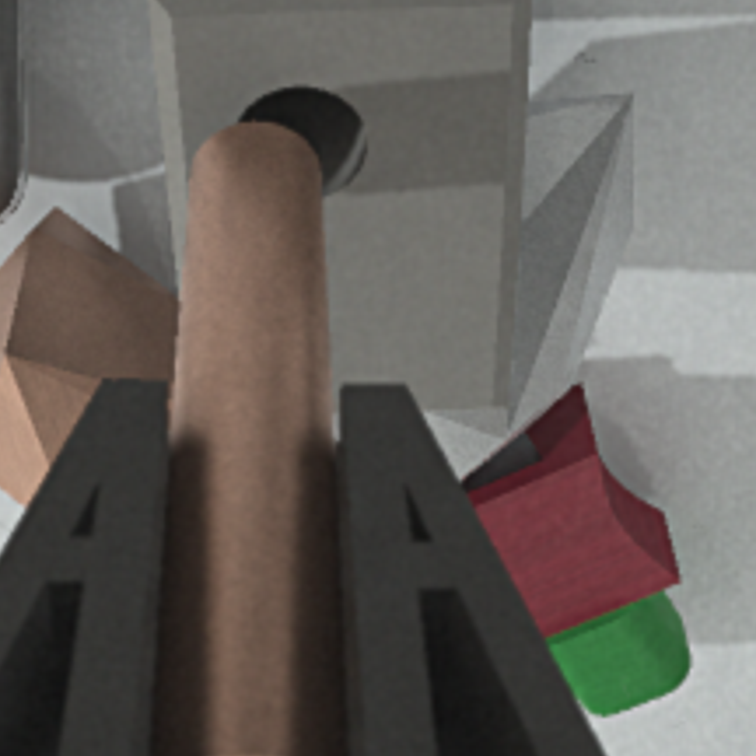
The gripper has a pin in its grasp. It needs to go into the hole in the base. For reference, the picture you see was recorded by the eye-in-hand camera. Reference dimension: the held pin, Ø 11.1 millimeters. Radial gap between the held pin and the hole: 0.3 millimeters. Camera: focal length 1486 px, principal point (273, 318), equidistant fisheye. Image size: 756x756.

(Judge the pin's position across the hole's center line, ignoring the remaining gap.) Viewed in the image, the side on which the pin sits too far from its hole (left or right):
Left
